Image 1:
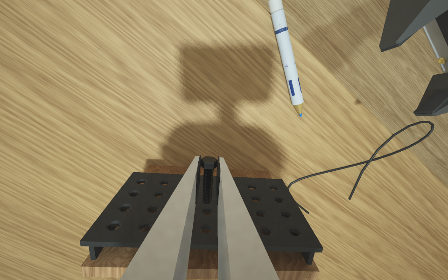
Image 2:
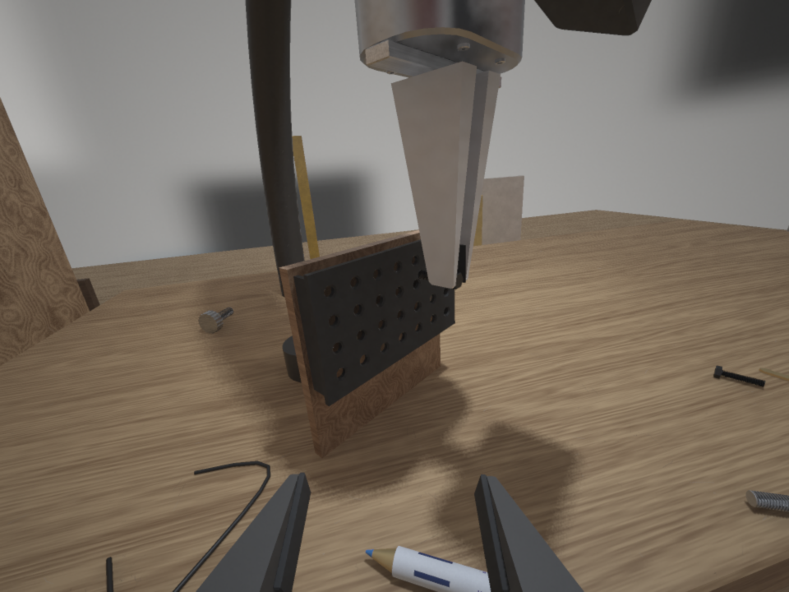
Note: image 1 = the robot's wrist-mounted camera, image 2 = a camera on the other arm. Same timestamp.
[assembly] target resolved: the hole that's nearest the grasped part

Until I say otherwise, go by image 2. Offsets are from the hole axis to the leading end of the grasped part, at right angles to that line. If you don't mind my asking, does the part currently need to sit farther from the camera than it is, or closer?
closer
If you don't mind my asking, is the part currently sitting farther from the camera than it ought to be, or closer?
farther
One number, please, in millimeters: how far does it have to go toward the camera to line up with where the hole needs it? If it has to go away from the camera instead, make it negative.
+1.7 mm
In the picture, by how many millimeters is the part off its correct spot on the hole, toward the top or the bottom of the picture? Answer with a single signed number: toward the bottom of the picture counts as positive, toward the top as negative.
+2.0 mm
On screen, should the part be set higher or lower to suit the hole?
higher
